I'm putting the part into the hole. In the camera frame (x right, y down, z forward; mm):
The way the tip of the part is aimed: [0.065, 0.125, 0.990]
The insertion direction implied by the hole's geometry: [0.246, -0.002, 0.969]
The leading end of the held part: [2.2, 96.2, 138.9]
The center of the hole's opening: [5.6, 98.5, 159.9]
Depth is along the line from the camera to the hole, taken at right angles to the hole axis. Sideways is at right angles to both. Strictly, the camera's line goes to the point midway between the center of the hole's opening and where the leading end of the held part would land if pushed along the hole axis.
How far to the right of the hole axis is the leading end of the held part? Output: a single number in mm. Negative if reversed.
1.0
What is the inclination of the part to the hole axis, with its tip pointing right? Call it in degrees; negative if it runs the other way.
-8
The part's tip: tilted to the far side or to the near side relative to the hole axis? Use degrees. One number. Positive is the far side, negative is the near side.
10
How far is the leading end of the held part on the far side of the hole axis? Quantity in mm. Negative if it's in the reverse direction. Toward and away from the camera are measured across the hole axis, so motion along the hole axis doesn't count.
-2.8
